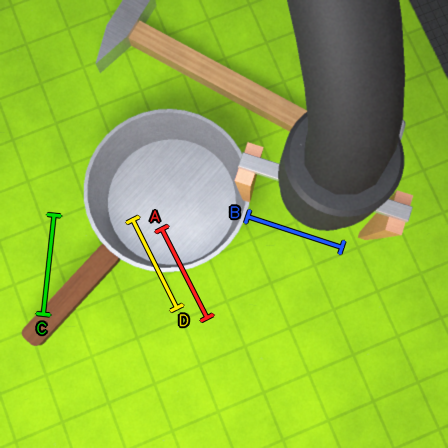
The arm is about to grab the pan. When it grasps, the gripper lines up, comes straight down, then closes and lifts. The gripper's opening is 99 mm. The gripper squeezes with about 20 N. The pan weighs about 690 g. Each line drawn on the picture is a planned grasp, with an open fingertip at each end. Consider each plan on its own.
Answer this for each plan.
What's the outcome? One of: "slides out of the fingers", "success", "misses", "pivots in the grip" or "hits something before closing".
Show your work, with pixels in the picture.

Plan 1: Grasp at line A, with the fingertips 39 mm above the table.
Open fingertips: (161, 229) and (207, 317)
Way in: clear.
The fingers overlap it by 23 mm from their tips.
Width at the pads: 9 mm
Once gripped, the pads press on it about 20° from head-on.
Weight: about 690 g
Center of mass: (166, 201), 74 mm horizontally from the middle of where it's gripped
That's more twist than the pads can resist.
Answer: pivots in the grip

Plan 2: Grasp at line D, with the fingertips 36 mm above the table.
Open fingertips: (132, 219) and (176, 307)
Way in: clear.
The fingers overlap it by 26 mm from their tips.
Width at the pads: 16 mm
Once gripped, the pads press on it about 30° from head-on.
Weight: about 690 g
Center of mass: (166, 201), 72 mm horizontally from the middle of where it's gripped
That's more twist than the pads can resist.
Answer: pivots in the grip
